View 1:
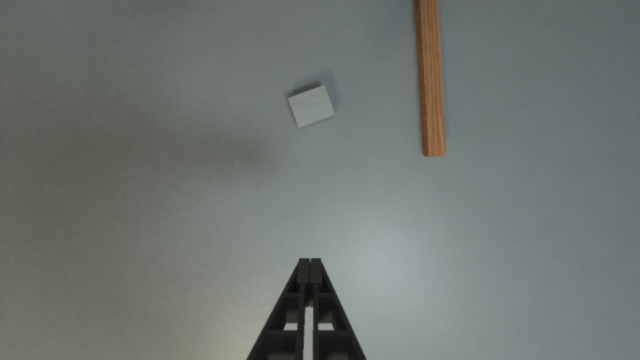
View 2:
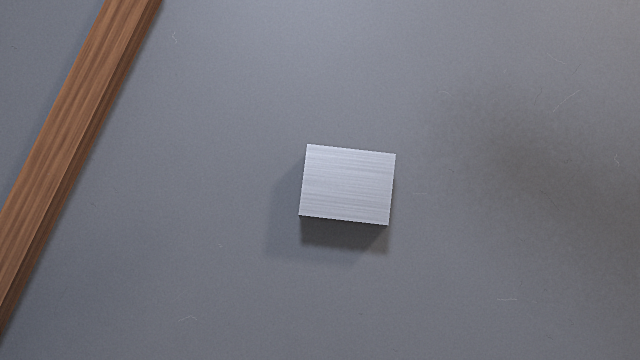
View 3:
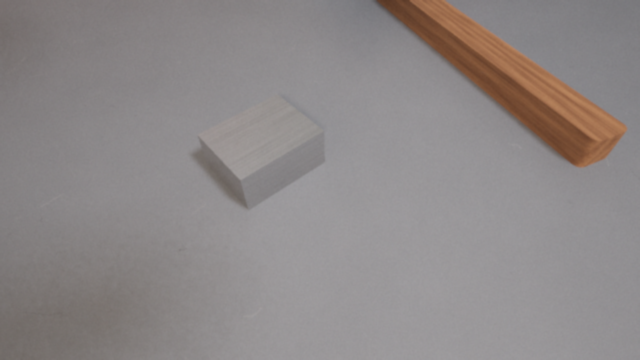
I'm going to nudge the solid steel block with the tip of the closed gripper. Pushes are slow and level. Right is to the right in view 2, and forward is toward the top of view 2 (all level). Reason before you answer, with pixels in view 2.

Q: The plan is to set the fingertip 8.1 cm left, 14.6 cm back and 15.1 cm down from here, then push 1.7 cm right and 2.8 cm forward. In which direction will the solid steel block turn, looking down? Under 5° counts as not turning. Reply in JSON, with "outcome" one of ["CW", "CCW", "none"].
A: Center of mass: (346, 187)
Path: (292, 256) to (327, 196)
Looking along the push, its line passes 0.6 cm left of the center of mass.
Pushing on the left turns it clockwise.
Answer: {"outcome": "CW"}
